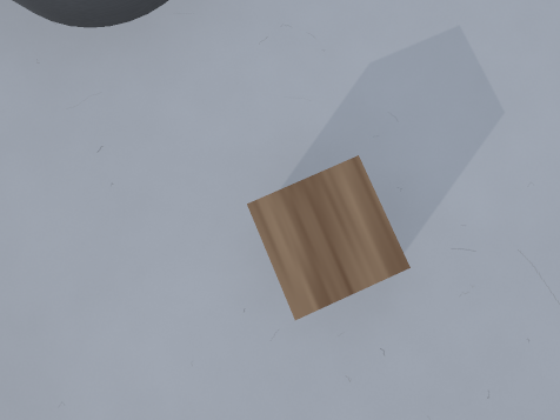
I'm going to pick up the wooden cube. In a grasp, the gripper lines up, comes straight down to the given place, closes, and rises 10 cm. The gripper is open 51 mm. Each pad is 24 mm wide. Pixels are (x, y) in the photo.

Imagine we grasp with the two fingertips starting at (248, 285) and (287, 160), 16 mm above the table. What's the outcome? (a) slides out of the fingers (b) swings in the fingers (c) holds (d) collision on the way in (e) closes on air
a
